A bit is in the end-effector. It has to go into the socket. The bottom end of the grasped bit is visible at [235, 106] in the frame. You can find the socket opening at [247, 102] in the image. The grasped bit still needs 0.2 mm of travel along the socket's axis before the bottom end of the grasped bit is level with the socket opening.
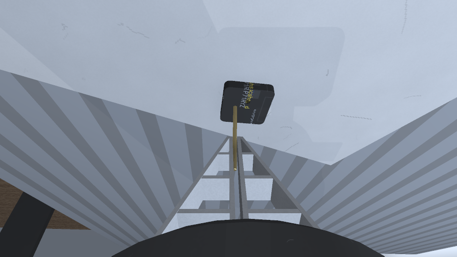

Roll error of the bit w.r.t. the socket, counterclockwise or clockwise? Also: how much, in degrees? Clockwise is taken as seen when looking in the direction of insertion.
Can't tell exactly from this view: somewhere between 49° clockwise and 28° counterclockwise. A closer look or another angle would help.

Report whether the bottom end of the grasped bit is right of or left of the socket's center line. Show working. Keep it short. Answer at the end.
Tip at [235, 106], socket at [247, 102]
Gap along the axis ≈ 0.2 mm
Pushed straight in, it lands at [235, 106]
Its miss has a component of 12.1 px left
Scale that way ≈ 1.46 px/mm
Offset = 12.1 / 1.46 = 8.3 mm
Answer: left

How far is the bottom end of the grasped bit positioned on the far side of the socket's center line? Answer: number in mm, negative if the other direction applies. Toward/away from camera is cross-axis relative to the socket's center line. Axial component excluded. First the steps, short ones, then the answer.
Tip at [235, 106], socket at [247, 102]
Gap along the axis ≈ 0.2 mm
Pushed straight in, it lands at [235, 106]
Its miss has a component of 4.0 px away from the camera
Scale that way ≈ 0.99 px/mm
Offset = 4.0 / 0.99 = 4.0 mm
Answer: 4.0

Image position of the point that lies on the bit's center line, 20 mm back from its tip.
[234, 130]

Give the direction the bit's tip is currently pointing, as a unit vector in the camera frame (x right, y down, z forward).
[0.03, -0.80, 0.60]

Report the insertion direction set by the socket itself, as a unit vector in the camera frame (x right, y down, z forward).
[0.01, -0.80, 0.60]

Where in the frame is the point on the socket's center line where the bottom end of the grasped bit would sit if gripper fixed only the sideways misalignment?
[247, 102]

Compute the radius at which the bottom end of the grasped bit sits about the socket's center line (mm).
9.2
